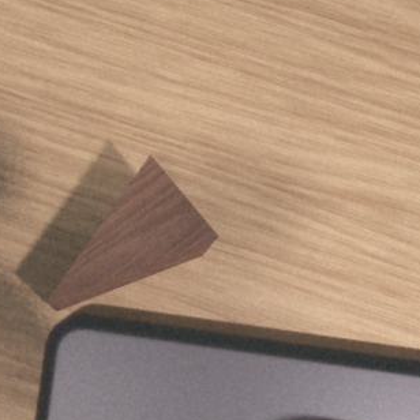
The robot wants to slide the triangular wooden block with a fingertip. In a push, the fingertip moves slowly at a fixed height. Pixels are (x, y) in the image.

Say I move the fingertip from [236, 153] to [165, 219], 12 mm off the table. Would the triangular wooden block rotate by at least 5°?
No.
